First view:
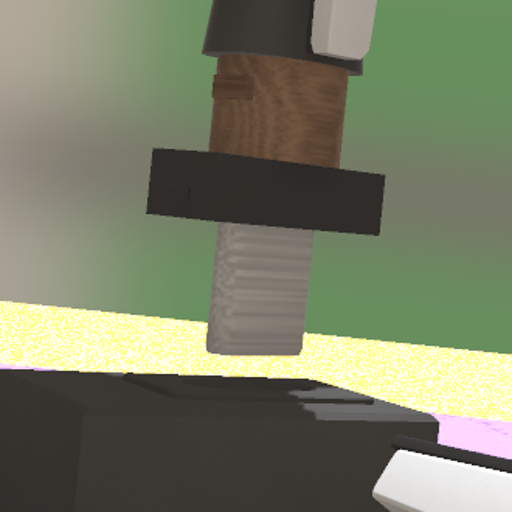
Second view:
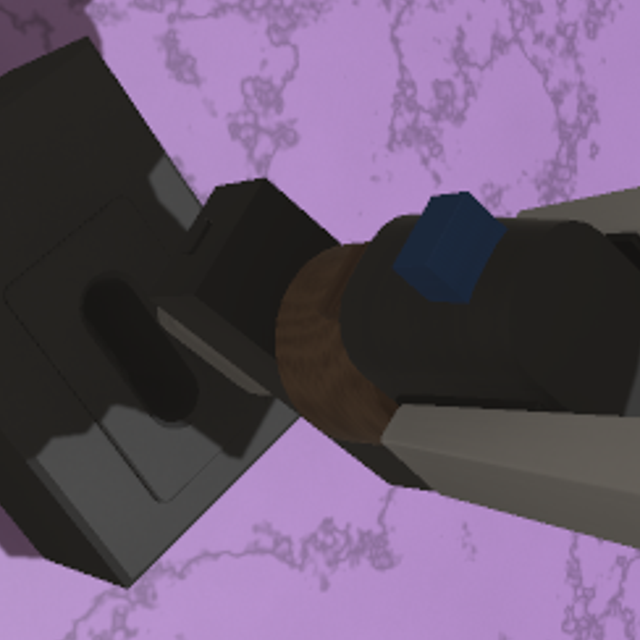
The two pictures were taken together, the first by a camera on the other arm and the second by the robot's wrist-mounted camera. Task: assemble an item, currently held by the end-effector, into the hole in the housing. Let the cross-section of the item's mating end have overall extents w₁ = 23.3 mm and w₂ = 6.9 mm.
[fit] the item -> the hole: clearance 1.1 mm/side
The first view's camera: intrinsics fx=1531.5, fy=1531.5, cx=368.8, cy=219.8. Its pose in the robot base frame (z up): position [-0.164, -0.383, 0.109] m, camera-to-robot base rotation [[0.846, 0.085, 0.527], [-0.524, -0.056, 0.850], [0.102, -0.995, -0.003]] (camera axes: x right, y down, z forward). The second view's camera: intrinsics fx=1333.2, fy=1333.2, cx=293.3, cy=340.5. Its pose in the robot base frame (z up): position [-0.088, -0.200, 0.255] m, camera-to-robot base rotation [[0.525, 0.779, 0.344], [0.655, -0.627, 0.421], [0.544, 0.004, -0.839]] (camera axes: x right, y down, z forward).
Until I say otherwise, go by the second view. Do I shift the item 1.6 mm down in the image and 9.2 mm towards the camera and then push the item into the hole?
Not yet. Twist the item 17.1 degrees clockwise, as seen from its back end. Then make that move, and push it straight in.
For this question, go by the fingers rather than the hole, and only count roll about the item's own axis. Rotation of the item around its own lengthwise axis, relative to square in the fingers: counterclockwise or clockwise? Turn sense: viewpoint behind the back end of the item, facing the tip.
Counterclockwise
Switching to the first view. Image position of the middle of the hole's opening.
[249, 384]
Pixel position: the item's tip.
[254, 353]
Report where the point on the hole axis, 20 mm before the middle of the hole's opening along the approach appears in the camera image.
[260, 278]
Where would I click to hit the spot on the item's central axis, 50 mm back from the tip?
[280, 94]
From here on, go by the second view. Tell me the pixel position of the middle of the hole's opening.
[145, 351]
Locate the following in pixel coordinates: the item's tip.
[215, 341]
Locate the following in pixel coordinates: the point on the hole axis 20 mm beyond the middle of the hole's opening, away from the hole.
[210, 352]
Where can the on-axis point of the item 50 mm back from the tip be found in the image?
[422, 343]
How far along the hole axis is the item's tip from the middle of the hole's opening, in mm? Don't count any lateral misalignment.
5.0 mm
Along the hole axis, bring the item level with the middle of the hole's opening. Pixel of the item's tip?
[199, 341]
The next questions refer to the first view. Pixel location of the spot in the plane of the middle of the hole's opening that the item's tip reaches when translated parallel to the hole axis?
[251, 379]
